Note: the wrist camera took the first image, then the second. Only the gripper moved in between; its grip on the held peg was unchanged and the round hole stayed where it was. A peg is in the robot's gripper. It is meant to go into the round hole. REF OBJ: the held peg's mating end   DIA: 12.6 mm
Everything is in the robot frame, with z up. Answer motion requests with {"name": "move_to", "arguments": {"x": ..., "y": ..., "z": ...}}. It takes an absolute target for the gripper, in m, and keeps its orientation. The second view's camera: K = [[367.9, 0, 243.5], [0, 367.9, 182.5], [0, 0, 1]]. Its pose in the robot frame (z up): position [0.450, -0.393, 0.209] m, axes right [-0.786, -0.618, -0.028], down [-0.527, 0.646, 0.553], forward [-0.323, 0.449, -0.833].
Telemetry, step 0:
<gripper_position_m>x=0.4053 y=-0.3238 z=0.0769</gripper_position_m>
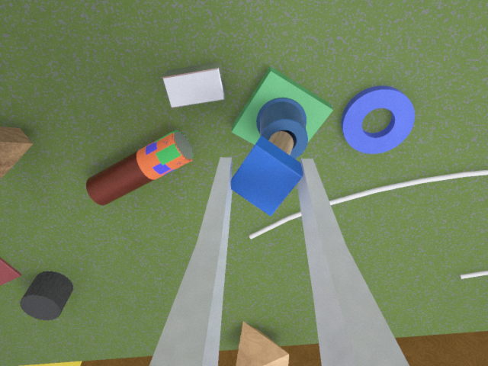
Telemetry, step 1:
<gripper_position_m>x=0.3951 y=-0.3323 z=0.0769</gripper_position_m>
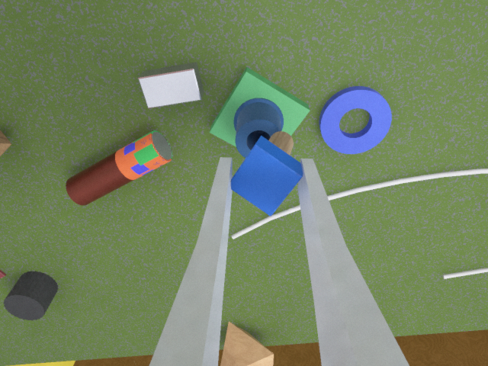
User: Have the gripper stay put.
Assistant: {"name": "move_to", "arguments": {"x": 0.3951, "y": -0.3323, "z": 0.0769}}

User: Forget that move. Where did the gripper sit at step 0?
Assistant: x=0.4053 y=-0.3238 z=0.0769
